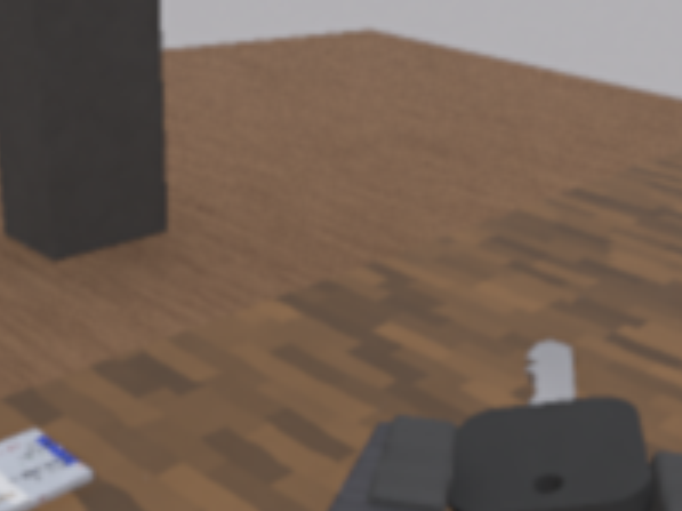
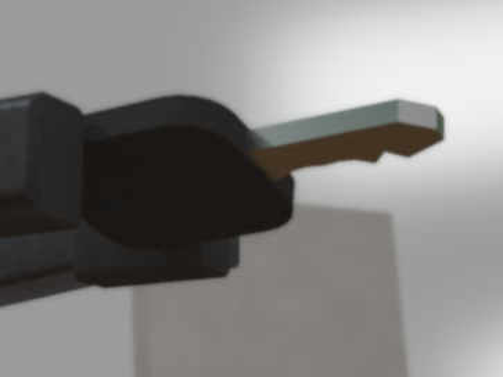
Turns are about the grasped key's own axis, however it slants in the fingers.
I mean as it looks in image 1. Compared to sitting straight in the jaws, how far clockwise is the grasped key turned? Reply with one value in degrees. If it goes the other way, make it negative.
-16
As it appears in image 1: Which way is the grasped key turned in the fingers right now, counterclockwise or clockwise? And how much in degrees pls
Counterclockwise, 16°
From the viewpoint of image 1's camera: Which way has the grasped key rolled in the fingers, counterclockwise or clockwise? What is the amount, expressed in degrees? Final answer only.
Counterclockwise, 16°
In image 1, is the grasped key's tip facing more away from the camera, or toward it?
Away
